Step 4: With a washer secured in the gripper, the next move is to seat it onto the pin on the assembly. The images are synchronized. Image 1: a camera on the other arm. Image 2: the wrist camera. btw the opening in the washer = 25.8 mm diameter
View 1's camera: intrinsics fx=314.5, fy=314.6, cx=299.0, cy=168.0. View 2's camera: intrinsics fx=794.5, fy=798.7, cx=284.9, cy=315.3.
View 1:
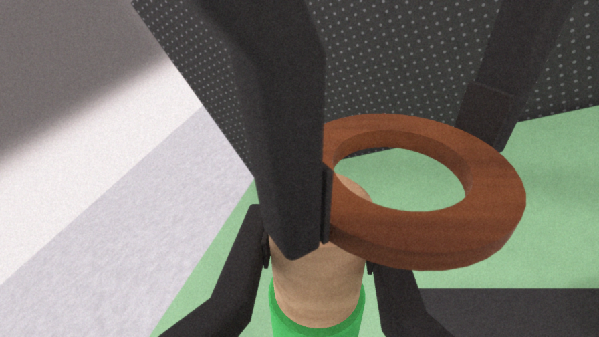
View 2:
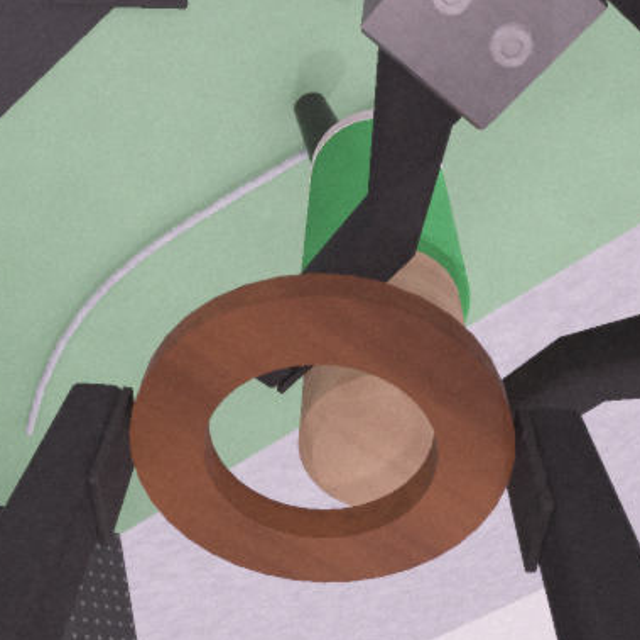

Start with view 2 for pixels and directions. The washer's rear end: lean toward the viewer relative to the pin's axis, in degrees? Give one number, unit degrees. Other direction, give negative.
0
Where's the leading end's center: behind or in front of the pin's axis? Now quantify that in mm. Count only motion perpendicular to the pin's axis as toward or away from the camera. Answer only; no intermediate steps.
12.8 mm in front
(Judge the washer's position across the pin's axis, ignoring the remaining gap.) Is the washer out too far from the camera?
No
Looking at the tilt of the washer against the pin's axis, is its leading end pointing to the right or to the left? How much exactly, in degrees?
0°
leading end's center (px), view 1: (395, 182)
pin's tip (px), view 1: (320, 198)
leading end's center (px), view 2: (320, 430)
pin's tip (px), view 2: (392, 458)
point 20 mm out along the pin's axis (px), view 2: (400, 585)
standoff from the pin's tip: 8.9 mm
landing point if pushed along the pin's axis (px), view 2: (322, 381)
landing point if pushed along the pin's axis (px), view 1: (388, 213)
